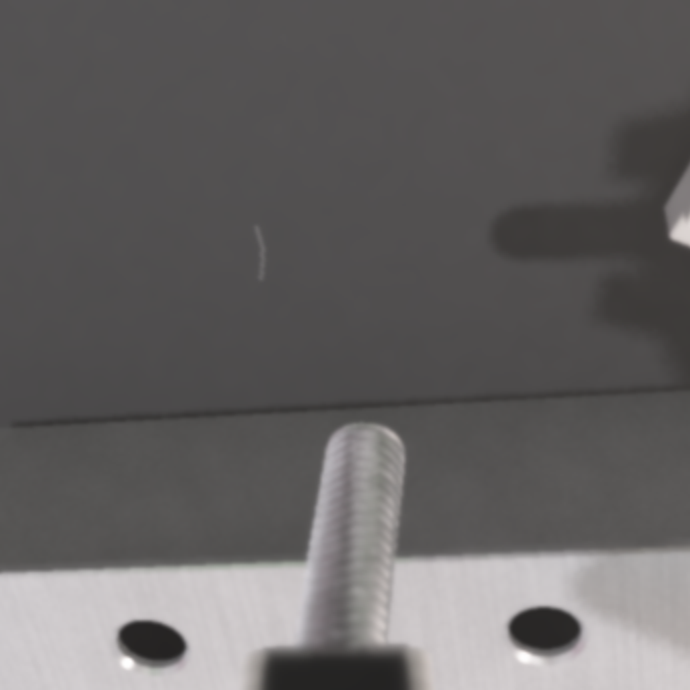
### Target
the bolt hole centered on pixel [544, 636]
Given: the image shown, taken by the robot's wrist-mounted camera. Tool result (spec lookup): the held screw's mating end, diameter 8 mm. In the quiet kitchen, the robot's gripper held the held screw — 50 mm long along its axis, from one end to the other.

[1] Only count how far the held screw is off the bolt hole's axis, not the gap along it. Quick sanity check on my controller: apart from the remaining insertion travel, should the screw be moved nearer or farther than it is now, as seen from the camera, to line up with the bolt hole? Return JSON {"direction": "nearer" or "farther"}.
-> {"direction": "farther"}

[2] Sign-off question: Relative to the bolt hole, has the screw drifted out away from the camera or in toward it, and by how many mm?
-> In toward the camera, 35.7 mm

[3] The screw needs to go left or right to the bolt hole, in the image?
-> Right

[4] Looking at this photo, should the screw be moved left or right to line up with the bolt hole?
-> It should be moved right.
